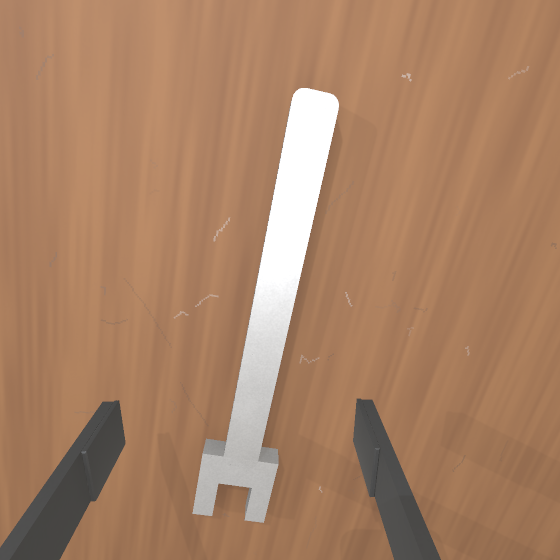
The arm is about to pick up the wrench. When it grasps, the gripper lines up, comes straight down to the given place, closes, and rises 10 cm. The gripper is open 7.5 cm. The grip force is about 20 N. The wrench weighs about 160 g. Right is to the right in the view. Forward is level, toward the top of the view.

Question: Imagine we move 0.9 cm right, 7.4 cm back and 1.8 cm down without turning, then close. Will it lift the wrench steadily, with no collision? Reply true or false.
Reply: false
